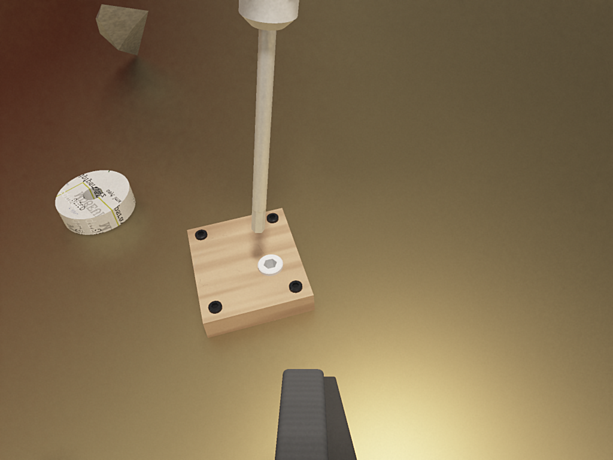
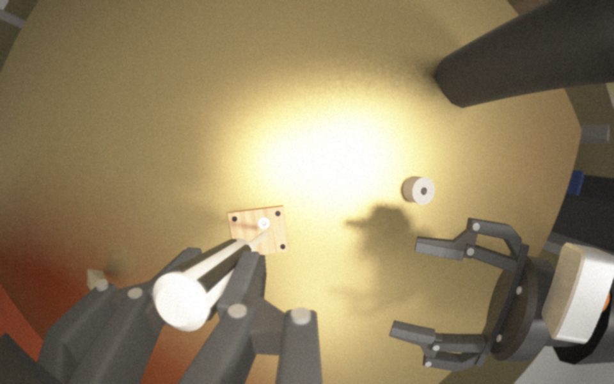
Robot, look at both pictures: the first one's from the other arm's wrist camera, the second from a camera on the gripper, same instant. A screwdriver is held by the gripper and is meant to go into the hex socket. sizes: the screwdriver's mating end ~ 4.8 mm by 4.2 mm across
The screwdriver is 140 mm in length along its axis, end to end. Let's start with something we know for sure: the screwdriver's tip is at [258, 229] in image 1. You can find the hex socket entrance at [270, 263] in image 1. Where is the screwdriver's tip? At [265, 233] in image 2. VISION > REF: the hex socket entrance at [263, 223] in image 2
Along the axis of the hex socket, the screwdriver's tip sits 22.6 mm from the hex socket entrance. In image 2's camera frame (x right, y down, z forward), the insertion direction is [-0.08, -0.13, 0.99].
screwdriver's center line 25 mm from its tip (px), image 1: [260, 171]
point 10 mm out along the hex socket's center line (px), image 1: [267, 246]
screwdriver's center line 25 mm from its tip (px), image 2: [259, 238]
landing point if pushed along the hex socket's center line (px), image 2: [267, 225]
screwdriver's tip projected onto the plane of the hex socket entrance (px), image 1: [265, 269]
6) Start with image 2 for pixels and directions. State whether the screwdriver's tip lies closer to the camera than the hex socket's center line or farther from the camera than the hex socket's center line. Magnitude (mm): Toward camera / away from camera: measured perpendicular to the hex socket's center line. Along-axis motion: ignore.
1.3 mm farther
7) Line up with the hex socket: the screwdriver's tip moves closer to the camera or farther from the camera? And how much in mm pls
1.3 mm closer
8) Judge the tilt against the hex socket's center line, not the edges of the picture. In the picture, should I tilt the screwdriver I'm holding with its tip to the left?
Yes
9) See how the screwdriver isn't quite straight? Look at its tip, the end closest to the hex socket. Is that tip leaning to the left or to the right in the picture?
Right
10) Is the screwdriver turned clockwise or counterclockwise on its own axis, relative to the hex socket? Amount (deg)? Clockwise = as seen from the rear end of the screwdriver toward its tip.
7.5 deg clockwise
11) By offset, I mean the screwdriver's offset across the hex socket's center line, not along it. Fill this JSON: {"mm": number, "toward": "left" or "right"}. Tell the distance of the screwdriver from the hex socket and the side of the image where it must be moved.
{"mm": 3.5, "toward": "left"}
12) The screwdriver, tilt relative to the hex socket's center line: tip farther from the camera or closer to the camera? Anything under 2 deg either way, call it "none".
farther
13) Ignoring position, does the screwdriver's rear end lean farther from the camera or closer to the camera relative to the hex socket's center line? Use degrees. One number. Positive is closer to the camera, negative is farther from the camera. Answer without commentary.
7.6
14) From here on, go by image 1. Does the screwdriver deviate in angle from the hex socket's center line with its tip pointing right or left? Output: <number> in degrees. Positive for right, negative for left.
-9.6
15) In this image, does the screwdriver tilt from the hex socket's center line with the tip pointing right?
no
